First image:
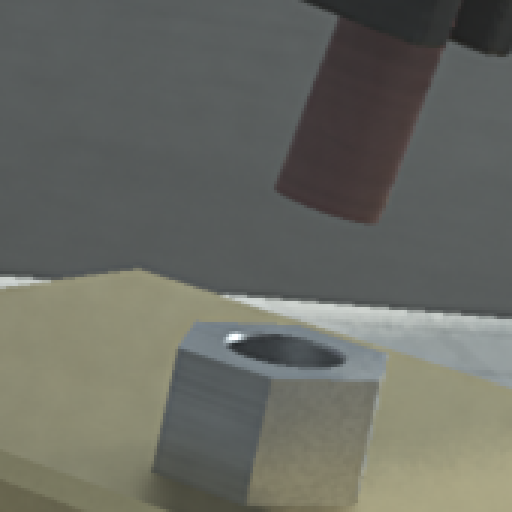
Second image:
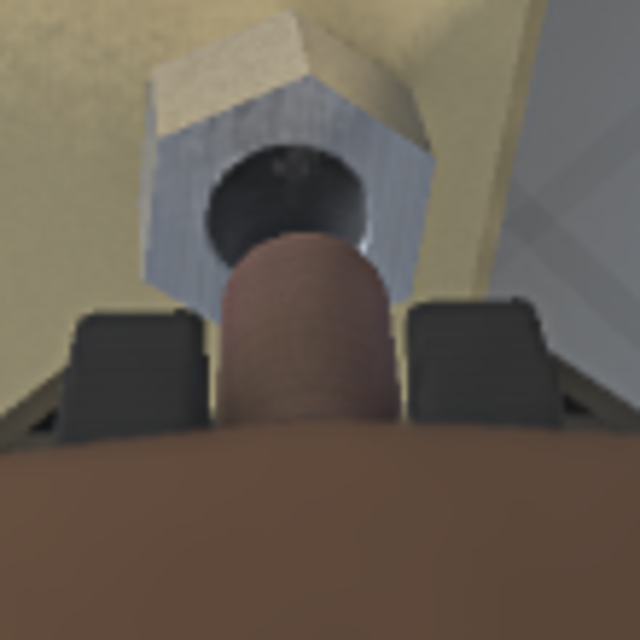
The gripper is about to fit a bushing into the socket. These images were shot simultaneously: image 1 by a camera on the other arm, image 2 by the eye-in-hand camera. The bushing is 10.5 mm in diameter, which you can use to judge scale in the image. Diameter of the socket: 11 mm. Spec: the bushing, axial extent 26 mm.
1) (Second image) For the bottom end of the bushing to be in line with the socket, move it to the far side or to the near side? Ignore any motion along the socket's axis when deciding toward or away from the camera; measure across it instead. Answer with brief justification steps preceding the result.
The second image: tip at (305, 312), socket at (288, 220)
The first image: tip at (326, 204), socket at (285, 350)
Let g be the gap along the axis, d the offset away from the second image's camera, and s the offset to the right in the second image
s ≈ -0.1 mm
In the second image it looks 5.7 mm out along the axis: 0.47 g + 0.88 d = 5.7
In the first image it looks 13.4 mm out along the axis: 0.97 g + 0.06 d - 0.22 s = 13.4
Solving: g = 13.8 mm, d = -0.9 mm
=> Far side
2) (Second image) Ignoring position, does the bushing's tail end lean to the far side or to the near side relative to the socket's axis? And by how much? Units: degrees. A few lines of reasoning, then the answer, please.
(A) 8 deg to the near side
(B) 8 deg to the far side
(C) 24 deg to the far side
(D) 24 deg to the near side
If it were straight, the bushing would be seen about 31° from end-on
It's seen about 23° from end-on
Its tail end leans 31 - 23 = 8° to the near side, so its tip points to the far side
=> A
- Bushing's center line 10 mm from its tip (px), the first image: (365, 102)
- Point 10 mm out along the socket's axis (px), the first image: (308, 243)
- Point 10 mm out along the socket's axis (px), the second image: (303, 293)
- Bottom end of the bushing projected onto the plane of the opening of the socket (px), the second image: (284, 209)
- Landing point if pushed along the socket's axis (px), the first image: (295, 352)
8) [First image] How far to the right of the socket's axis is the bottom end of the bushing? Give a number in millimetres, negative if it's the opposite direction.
0.9
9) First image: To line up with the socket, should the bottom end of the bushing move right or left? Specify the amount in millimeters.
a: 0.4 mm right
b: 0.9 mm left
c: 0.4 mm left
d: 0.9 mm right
b
